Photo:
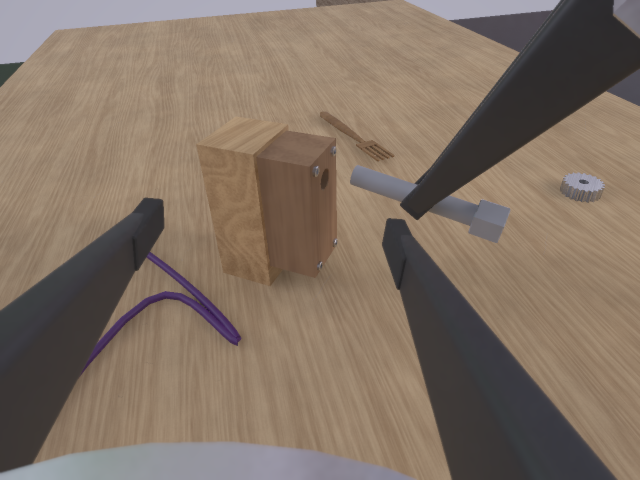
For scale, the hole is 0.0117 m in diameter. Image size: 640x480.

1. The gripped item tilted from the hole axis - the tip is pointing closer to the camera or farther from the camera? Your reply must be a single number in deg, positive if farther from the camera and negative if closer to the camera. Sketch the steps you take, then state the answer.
If it were straight, the gripped item would be seen about 73° from end-on
It's seen about 73° from end-on
Its back end leans 73 - 73 = 0°
So: 0
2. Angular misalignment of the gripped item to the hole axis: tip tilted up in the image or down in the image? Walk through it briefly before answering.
Tip at [354, 174]
50 mm back along its center line: [442, 204]
If it were straight, that would be at [446, 191]
The difference has a component of 13.7 px down in the image
At about 1.96 px/mm, that's 13.7 / 1.96 = 7.0 mm
Its back end leans asin(7.0 / 50) = 8° that way, so its tip points up in the image
So: Up
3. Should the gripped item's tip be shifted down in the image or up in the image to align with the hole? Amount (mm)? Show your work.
Tip at [354, 174], hole at [325, 179]
Gap along the axis ≈ 15.3 mm
Pushed straight in, it lands at [328, 170]
Its miss has a component of 9.7 px up in the image
Scale that way ≈ 1.8 px/mm
Offset = 9.7 / 1.8 = 5.4 mm
So: Down, 5.4 mm
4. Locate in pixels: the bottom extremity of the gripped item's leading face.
[351, 184]
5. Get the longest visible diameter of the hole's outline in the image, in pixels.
21 px
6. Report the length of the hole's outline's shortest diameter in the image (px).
7 px
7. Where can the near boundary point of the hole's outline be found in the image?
[321, 178]
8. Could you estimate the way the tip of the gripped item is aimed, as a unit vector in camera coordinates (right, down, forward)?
[-0.88, -0.35, 0.32]
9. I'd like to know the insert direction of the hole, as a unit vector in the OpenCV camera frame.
[-0.91, -0.21, 0.34]
